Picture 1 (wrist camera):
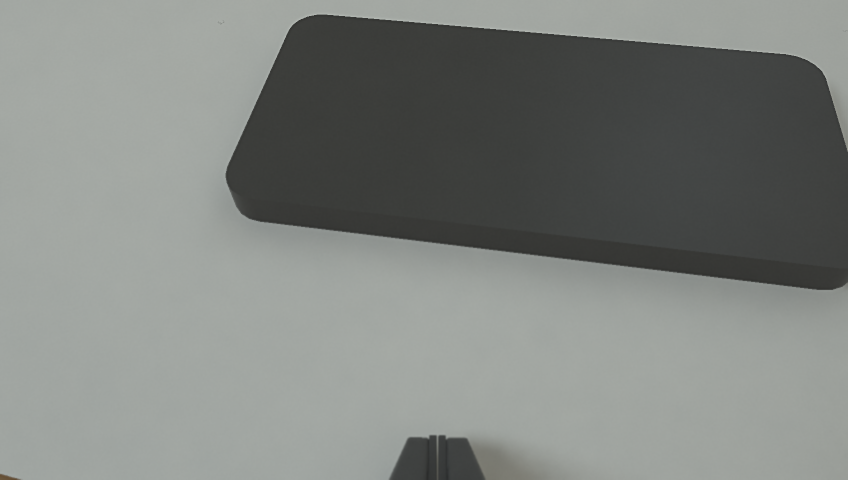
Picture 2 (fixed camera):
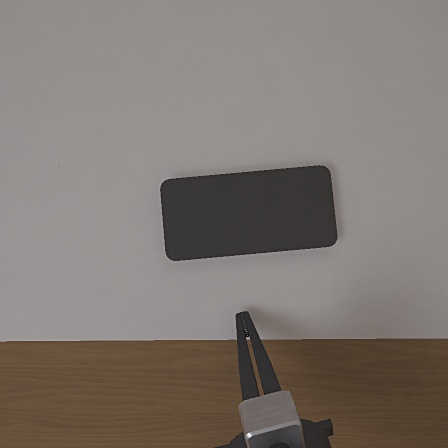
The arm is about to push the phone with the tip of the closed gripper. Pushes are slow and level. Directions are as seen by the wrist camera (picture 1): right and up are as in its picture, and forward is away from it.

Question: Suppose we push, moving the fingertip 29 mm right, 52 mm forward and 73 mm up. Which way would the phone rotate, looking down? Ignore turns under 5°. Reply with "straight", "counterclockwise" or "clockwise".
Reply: straight

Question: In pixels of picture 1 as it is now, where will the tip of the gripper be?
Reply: (537, 134)

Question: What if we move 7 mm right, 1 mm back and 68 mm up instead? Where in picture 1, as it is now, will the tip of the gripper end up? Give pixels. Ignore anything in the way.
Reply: (472, 120)

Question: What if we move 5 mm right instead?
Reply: (464, 452)
